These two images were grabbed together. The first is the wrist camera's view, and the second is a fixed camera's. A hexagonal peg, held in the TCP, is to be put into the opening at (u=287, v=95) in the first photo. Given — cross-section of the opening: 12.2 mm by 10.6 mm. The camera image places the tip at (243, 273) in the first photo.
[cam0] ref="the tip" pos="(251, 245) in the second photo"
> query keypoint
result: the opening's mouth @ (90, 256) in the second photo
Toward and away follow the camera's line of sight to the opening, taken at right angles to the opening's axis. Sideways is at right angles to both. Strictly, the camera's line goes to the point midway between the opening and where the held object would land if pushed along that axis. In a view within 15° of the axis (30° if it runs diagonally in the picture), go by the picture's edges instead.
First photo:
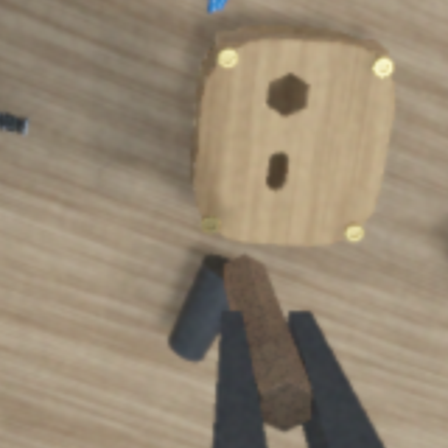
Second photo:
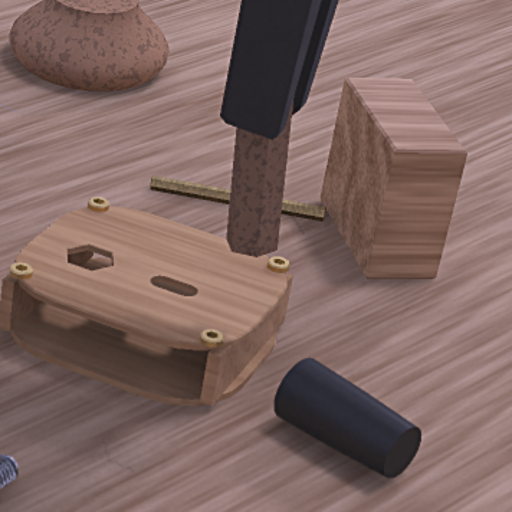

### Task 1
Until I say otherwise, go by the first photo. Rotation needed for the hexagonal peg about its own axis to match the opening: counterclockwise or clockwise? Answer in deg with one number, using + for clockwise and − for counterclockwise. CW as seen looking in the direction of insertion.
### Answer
4
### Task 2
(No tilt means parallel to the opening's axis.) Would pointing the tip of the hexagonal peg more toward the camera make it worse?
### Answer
No
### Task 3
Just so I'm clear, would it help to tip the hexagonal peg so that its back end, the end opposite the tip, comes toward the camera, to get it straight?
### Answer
No
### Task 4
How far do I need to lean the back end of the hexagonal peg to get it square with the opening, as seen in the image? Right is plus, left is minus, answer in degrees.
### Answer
-2°
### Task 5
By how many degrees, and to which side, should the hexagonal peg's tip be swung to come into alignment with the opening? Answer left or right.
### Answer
2 degrees, right
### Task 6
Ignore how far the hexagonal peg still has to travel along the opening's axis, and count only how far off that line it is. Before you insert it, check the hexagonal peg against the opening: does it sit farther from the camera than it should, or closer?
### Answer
Farther
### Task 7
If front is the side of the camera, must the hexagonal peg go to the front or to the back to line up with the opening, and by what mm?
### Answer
To the front, 32.6 mm.
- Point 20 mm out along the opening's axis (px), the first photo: (302, 120)
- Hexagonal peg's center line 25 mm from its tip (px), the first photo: (259, 322)
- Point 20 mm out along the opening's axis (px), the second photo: (100, 179)
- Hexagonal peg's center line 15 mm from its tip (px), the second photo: (257, 181)
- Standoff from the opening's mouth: 2.17 cm
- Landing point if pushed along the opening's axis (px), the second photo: (235, 331)
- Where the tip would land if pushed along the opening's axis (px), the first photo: (233, 234)
